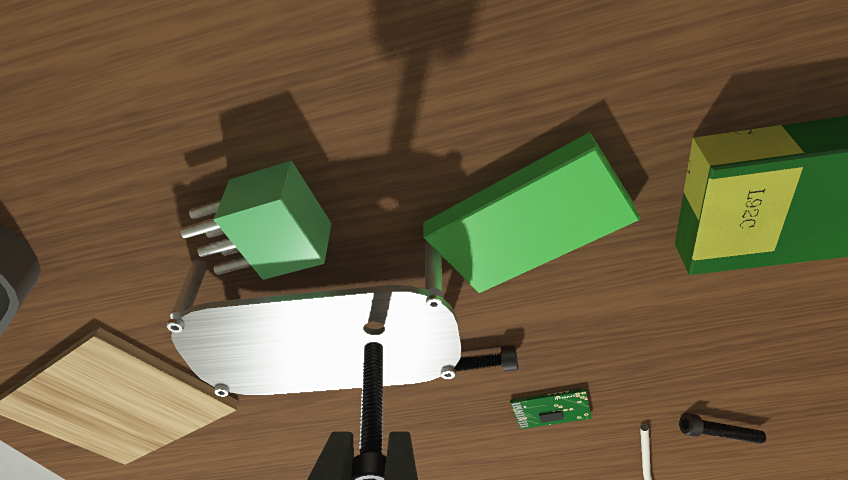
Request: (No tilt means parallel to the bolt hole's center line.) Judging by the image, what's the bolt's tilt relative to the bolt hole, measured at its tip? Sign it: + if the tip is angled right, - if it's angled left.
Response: -2°

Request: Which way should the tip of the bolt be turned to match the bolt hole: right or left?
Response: Right

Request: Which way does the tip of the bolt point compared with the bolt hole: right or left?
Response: Left

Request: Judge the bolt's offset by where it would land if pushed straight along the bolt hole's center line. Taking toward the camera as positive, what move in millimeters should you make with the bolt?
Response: 3 mm

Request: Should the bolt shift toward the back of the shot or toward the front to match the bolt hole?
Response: Toward the front
